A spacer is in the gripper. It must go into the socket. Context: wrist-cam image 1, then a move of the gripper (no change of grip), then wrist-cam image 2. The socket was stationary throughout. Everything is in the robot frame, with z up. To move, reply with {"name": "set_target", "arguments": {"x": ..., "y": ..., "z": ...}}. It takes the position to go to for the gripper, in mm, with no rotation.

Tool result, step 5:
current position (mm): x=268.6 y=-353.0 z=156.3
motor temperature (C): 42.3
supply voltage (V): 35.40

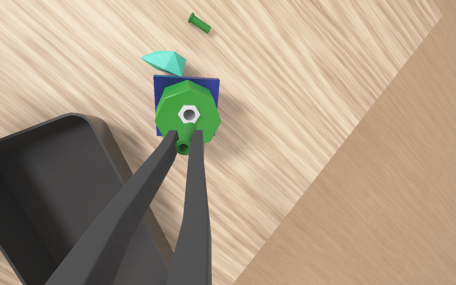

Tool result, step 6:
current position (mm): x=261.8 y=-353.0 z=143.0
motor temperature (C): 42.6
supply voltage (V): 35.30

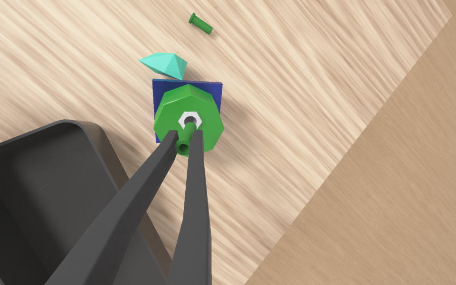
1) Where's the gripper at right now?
x=261.8 y=-353.0 z=143.0
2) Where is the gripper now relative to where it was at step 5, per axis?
x=-6.8 y=0.0 z=-13.3
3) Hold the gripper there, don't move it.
{"name": "set_target", "arguments": {"x": 261.8, "y": -353.0, "z": 143.0}}
